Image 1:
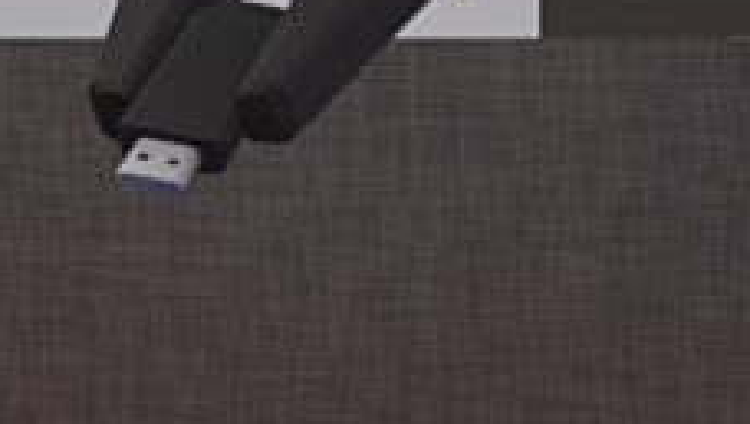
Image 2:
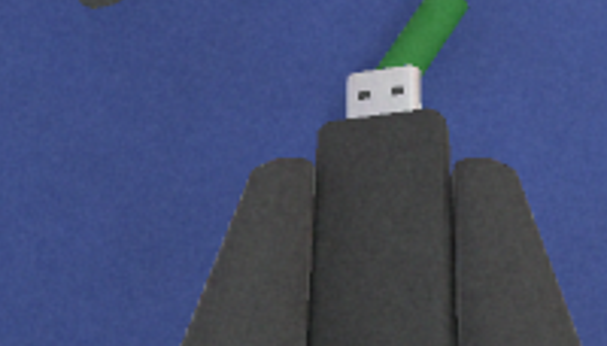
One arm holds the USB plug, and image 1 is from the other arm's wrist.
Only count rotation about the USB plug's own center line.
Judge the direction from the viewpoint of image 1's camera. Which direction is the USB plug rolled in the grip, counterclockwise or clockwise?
clockwise
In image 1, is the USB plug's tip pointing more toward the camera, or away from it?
toward
